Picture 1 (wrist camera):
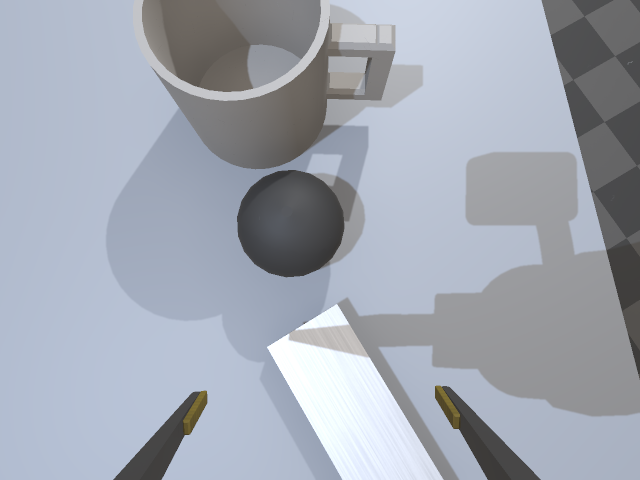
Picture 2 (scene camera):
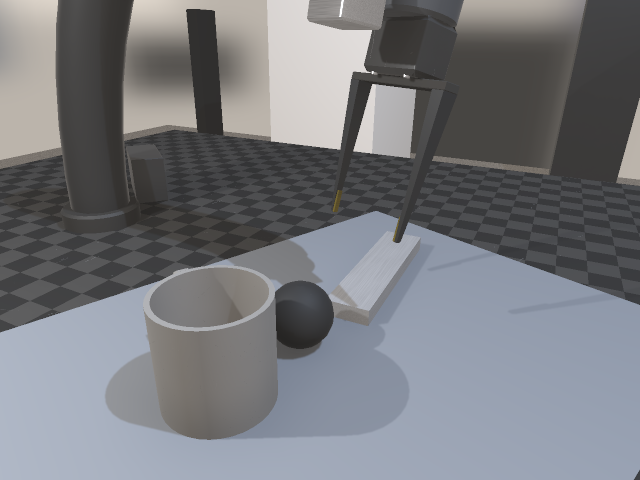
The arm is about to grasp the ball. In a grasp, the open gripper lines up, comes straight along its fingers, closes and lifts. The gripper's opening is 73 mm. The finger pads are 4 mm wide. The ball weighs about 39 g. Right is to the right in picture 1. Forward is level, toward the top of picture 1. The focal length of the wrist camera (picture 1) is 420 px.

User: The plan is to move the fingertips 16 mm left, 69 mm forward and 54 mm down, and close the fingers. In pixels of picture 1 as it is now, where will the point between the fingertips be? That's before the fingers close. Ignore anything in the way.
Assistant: [286, 220]

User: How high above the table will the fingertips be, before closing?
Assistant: 23 mm

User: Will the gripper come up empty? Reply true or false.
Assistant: false

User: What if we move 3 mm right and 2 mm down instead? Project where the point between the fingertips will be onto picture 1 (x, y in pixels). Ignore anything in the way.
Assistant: [330, 392]

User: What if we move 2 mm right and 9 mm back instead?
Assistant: [329, 424]
